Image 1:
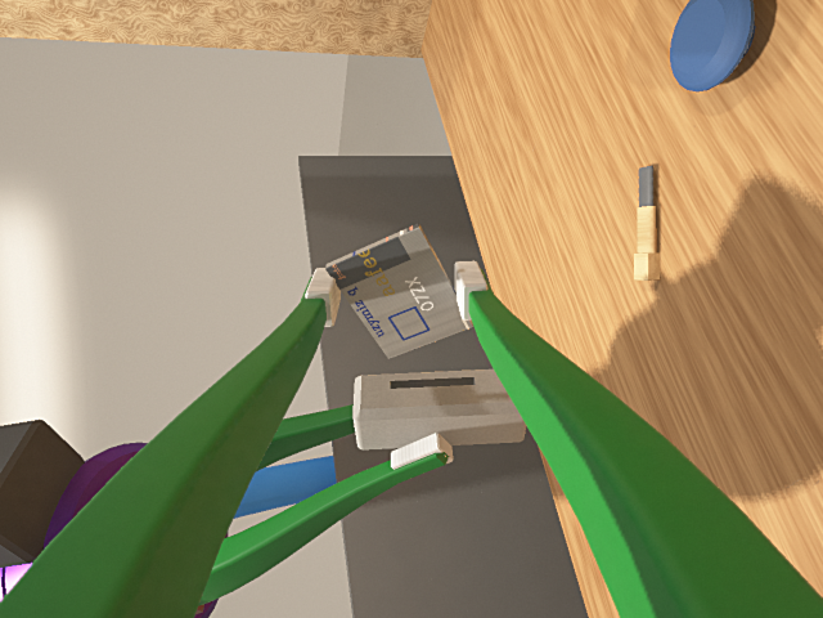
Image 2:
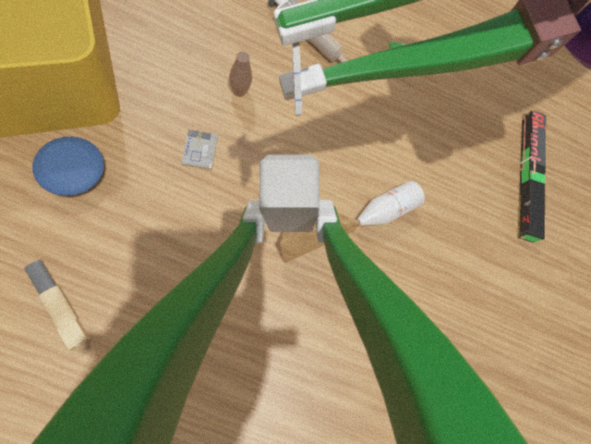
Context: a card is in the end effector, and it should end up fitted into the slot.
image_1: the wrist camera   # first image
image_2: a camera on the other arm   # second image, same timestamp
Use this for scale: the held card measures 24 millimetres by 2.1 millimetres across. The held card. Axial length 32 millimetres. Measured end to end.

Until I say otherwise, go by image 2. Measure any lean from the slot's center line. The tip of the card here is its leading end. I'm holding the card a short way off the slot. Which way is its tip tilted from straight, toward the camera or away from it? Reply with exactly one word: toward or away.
away

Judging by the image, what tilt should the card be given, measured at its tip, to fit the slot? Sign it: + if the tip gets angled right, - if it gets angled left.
-2.8°

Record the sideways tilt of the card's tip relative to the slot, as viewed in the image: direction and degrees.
Right, 2.8°

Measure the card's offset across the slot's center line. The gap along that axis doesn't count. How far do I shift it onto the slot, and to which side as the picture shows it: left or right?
5 mm to the left

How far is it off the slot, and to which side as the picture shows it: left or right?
5 mm to the right

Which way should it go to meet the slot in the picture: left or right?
Left

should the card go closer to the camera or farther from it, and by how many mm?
farther from the camera, 1 mm

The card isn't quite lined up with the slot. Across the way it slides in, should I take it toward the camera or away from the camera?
away
